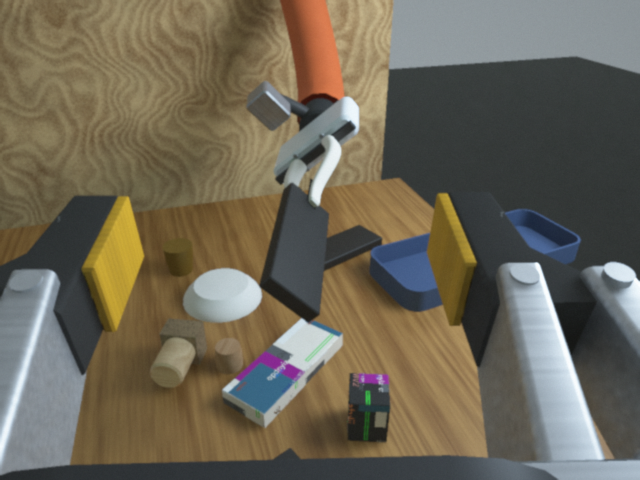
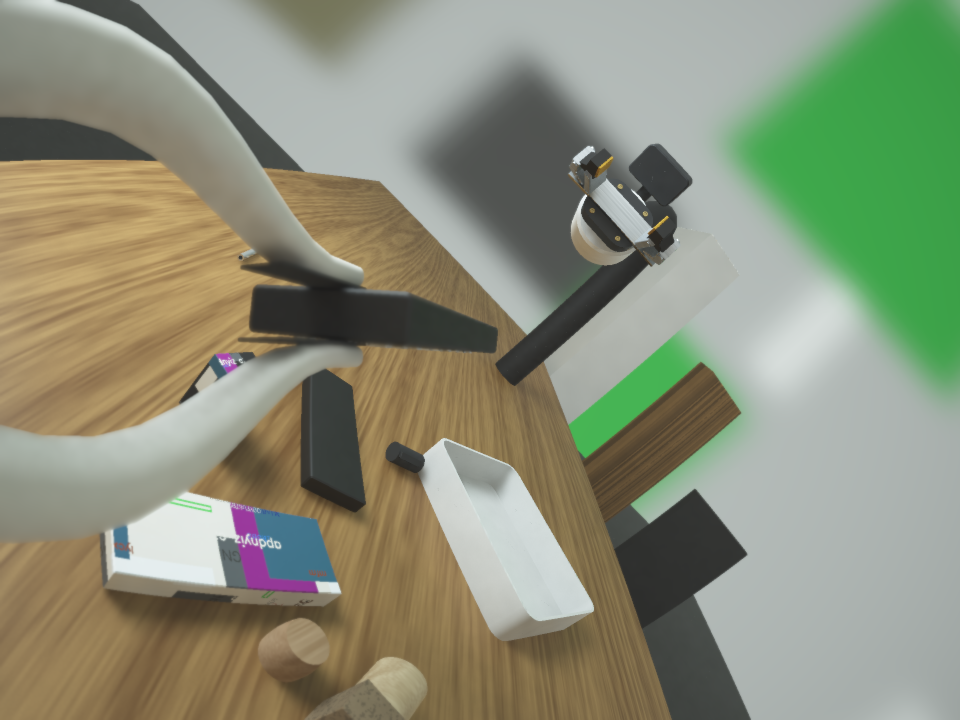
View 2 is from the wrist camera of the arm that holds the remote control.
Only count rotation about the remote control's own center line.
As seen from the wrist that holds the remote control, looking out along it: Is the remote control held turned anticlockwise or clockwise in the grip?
Clockwise
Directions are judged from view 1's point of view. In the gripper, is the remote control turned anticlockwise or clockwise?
Anticlockwise
